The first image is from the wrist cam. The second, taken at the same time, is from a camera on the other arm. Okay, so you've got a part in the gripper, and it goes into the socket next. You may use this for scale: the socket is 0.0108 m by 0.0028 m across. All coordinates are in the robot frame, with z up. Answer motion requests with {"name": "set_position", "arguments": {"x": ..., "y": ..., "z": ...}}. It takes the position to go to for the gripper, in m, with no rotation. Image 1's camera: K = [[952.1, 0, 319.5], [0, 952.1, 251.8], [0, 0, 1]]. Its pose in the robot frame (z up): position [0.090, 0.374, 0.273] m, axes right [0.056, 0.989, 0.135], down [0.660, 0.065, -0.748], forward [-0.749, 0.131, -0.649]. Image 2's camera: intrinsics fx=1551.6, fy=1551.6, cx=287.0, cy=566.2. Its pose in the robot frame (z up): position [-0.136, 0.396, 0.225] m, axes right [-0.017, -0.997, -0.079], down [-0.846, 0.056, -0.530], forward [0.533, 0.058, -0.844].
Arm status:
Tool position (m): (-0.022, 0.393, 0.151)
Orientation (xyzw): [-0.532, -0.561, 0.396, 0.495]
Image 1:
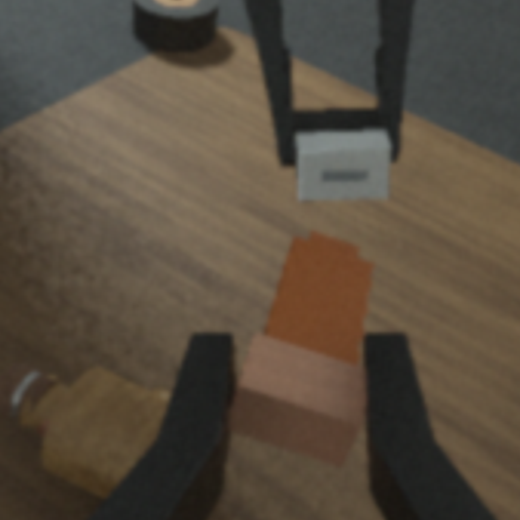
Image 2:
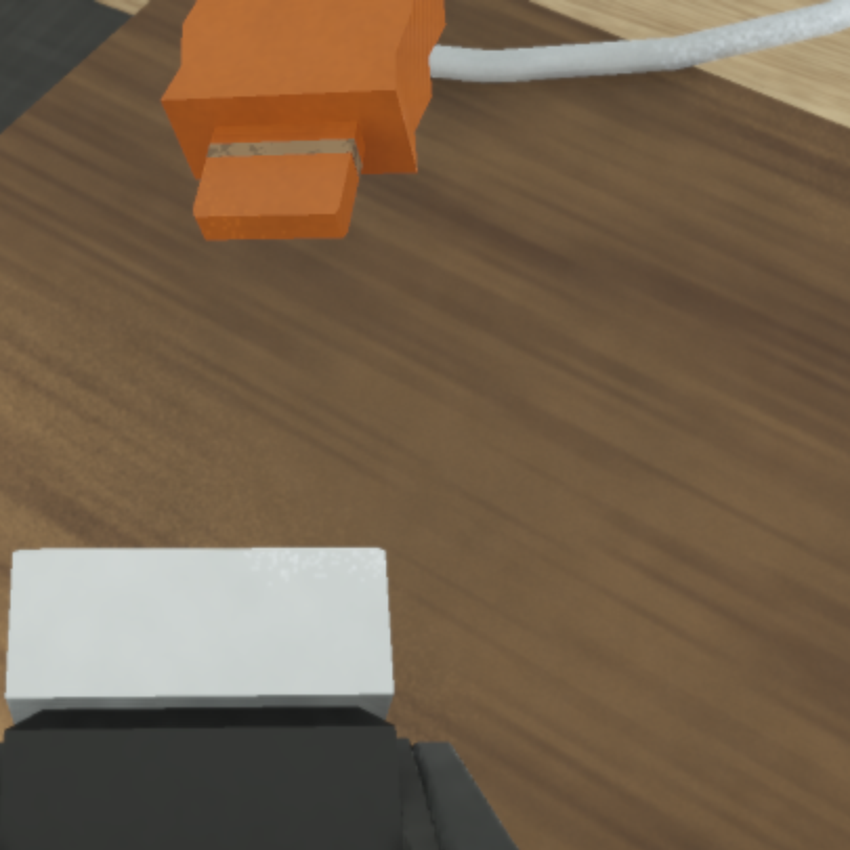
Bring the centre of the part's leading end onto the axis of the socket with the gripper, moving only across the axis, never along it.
{"name": "set_position", "arguments": {"x": -0.022, "y": 0.398, "z": 0.152}}
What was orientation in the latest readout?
[-0.532, -0.561, 0.396, 0.495]
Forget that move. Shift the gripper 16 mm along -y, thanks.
{"name": "set_position", "arguments": {"x": -0.022, "y": 0.377, "z": 0.151}}
